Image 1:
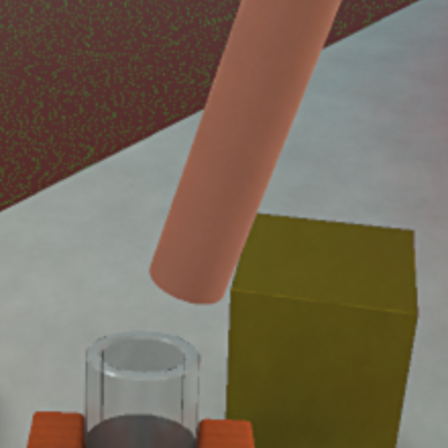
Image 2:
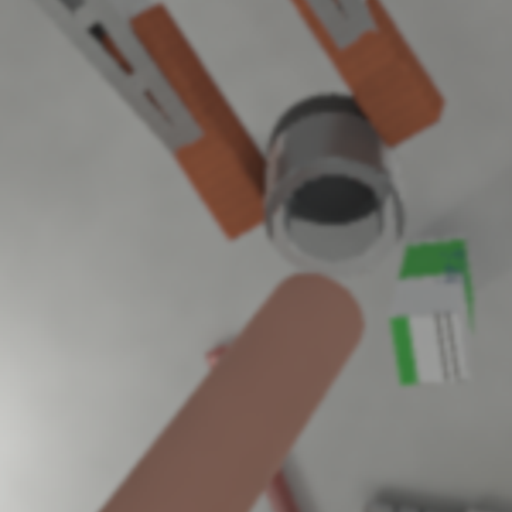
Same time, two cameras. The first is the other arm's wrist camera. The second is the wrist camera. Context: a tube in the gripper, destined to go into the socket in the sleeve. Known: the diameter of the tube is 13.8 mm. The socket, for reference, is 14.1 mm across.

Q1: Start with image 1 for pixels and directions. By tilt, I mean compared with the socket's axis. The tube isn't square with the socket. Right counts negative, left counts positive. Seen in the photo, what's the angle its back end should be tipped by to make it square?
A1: 16°
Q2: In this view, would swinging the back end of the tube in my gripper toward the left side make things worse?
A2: No
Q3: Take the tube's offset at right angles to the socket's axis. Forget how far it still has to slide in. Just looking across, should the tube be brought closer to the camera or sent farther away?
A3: closer
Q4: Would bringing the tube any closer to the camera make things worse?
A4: No
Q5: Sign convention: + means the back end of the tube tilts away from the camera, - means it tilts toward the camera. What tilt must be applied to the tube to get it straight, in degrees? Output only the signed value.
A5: +12
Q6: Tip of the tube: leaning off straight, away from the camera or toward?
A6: Away
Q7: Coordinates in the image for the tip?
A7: (186, 280)
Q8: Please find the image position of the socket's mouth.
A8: (143, 352)
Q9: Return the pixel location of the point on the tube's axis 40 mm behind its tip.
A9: (266, 67)
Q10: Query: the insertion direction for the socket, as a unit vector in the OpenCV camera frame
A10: [-0.02, 0.98, 0.22]
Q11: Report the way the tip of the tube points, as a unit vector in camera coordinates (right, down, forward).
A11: [-0.27, 0.87, 0.42]
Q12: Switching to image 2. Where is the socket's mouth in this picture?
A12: (333, 220)
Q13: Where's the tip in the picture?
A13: (316, 316)
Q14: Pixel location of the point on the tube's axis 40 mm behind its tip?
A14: (200, 477)
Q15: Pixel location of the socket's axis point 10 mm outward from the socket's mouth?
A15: (334, 255)
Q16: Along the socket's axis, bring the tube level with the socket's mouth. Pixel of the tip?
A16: (315, 276)
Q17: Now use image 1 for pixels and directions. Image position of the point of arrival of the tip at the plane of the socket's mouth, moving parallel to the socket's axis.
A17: (184, 339)
